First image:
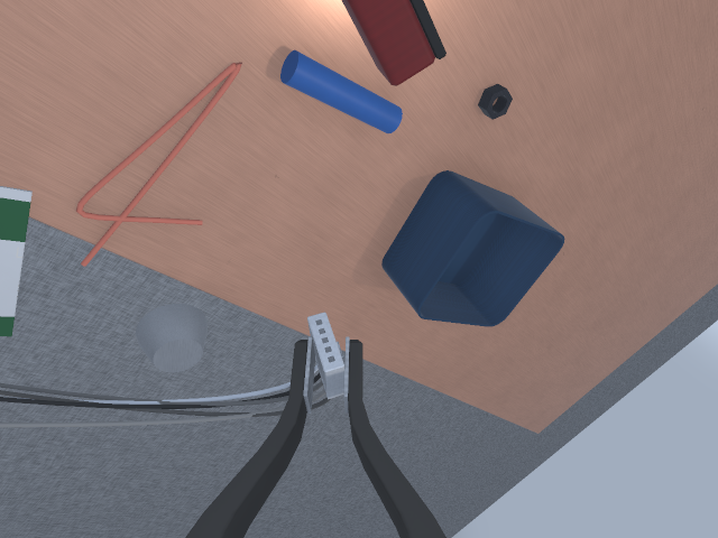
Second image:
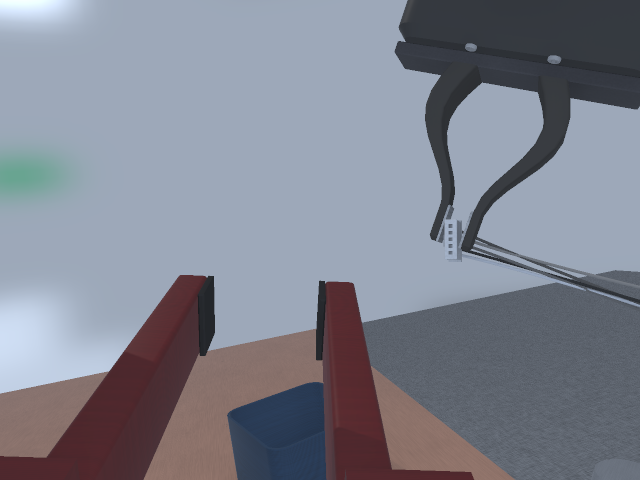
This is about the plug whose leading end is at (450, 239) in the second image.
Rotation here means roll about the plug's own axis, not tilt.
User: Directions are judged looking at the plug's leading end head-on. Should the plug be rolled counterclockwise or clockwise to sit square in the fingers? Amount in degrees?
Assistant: 19° clockwise

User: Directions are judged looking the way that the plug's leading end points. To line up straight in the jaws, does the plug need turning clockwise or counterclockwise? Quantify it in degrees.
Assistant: 19° counterclockwise

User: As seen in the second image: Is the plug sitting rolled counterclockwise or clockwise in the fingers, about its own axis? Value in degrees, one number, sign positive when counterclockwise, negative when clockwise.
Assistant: 19
